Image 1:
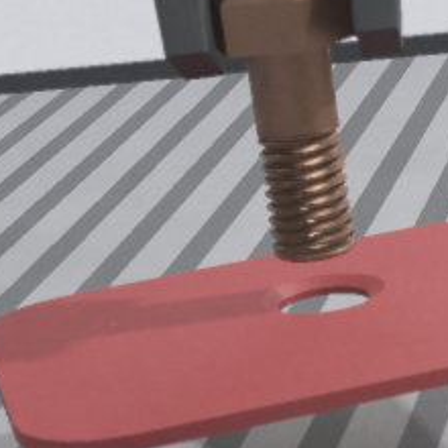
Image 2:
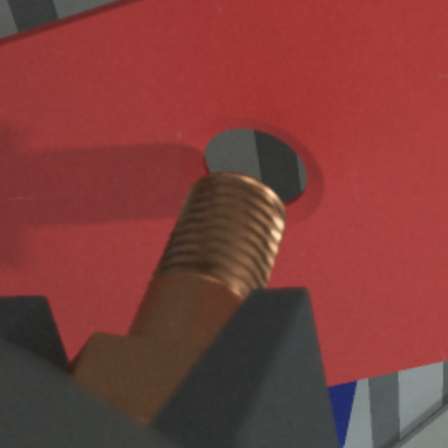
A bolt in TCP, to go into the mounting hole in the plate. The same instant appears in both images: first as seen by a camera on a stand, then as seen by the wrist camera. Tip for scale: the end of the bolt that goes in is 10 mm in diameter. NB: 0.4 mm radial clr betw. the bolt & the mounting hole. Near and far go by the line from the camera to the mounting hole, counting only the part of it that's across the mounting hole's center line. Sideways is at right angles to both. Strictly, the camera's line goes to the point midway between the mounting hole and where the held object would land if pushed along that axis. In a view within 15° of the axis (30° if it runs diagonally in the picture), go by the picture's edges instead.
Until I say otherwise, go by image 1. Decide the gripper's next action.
It's lined up and straight, so guide it straight in.
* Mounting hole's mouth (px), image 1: (323, 293)
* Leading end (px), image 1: (314, 250)
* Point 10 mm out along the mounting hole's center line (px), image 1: (311, 211)
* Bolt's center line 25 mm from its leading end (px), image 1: (286, 42)
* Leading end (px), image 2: (239, 207)
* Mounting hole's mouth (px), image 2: (253, 176)
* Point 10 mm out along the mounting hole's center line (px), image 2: (230, 238)
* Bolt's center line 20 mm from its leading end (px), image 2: (184, 352)
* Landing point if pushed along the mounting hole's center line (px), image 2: (250, 175)
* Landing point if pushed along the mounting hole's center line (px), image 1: (320, 293)
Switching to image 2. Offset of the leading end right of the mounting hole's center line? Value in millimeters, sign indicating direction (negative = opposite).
-0.2
